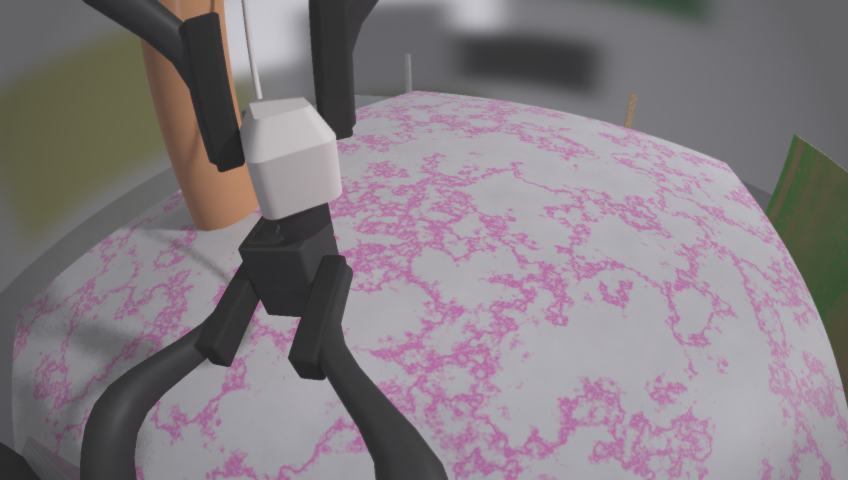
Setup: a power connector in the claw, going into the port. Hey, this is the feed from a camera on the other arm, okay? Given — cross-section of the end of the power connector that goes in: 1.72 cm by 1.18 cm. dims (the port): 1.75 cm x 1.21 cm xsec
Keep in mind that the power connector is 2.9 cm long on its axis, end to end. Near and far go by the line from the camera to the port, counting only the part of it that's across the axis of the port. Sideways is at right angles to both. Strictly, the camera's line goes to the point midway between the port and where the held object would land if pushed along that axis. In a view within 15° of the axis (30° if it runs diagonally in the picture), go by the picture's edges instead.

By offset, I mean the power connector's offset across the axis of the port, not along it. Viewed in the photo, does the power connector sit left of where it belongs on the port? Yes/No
No

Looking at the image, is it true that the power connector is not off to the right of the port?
No

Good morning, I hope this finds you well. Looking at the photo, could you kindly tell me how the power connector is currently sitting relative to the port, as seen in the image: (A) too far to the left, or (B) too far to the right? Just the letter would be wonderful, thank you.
B

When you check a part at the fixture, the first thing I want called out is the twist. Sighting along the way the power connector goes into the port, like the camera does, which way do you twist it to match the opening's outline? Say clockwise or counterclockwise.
clockwise

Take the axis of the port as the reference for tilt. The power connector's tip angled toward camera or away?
away

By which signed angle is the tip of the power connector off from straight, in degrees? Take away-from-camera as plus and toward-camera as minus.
+8.2°

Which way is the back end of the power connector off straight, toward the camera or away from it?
Toward the camera, by 8.2°.

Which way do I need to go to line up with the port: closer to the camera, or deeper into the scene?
Deeper into the scene.

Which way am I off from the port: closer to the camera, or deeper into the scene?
Closer to the camera.

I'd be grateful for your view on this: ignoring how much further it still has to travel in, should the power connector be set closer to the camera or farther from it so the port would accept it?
farther
